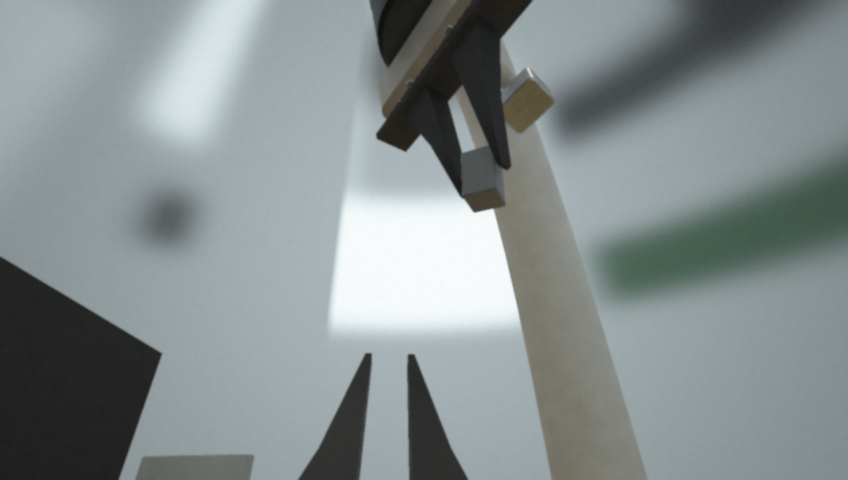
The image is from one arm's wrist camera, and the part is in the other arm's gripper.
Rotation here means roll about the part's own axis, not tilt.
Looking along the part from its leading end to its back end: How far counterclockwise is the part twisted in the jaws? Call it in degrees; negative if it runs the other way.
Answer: -27
